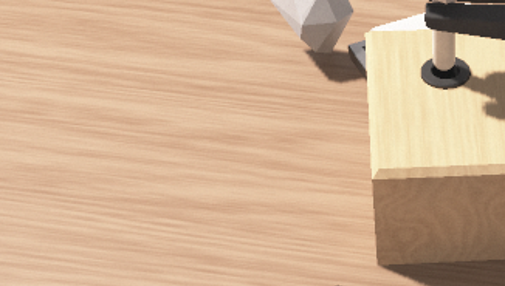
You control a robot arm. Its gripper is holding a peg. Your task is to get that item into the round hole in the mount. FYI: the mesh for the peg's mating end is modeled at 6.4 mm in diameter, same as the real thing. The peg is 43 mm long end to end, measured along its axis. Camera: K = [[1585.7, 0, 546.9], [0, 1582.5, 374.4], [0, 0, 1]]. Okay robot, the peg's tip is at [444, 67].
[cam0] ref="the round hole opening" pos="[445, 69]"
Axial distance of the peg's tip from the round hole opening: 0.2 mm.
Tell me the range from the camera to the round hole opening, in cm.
45.4 cm
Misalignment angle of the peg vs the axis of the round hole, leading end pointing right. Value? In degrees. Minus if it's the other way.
-1
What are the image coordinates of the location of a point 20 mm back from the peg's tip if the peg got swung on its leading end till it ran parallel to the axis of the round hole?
[443, 8]
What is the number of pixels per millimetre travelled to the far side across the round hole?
2.2
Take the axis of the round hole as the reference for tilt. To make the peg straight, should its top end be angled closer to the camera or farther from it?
It should be angled farther from the camera.
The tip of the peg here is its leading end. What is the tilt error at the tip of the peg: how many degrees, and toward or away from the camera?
4° away from the camera
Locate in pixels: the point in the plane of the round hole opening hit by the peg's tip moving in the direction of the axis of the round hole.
[444, 67]
